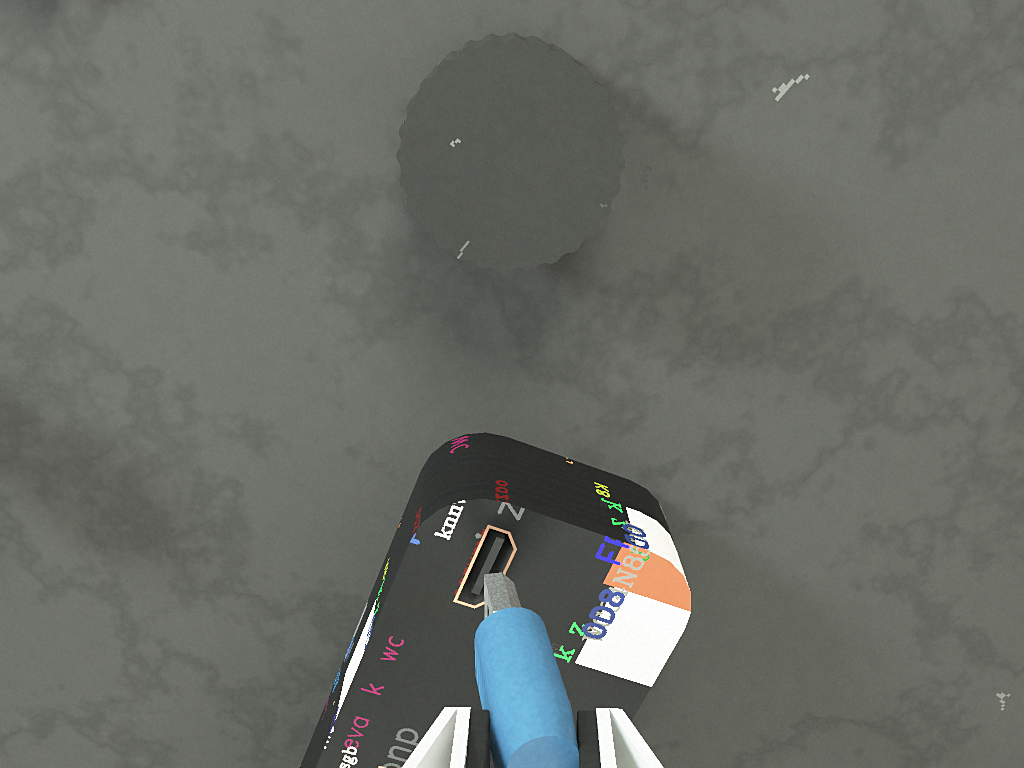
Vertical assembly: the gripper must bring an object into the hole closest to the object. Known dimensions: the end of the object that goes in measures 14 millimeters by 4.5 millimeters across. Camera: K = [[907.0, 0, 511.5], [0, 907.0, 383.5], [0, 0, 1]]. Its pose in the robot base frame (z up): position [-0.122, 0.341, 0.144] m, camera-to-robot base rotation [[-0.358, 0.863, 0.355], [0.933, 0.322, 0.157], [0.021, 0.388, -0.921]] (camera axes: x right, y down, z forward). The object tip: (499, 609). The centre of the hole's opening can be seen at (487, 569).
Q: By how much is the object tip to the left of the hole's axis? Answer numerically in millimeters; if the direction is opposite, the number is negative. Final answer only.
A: -1.8
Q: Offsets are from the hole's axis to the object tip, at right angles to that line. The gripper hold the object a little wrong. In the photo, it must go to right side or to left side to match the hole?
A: Left side
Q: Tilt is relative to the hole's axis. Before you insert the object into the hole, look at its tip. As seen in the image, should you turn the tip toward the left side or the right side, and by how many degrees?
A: The right side, 9 degrees
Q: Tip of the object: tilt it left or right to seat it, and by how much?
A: Right by 9°
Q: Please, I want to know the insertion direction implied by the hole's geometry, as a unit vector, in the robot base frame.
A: [0.00, 0.00, -1.00]
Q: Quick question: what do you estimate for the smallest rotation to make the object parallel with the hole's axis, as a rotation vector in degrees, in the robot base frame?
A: [9, 1, 0]
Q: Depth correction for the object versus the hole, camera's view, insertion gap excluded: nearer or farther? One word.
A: nearer
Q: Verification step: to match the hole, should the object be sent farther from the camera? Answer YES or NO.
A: NO
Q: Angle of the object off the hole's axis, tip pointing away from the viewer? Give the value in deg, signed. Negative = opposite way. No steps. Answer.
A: -2
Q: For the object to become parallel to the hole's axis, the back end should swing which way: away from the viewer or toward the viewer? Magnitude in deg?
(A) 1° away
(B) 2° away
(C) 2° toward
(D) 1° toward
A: C
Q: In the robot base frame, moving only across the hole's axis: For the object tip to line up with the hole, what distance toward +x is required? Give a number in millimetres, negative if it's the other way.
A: -0.7
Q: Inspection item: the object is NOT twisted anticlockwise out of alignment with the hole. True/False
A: False
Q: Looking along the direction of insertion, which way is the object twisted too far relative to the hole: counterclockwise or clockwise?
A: counterclockwise
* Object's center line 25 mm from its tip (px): (532, 736)
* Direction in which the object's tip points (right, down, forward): [-0.18, -0.42, 0.89]
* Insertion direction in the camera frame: [-0.02, -0.39, 0.92]
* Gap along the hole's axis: 8.5 mm
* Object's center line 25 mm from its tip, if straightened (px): (500, 733)
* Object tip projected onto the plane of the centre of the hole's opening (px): (498, 576)
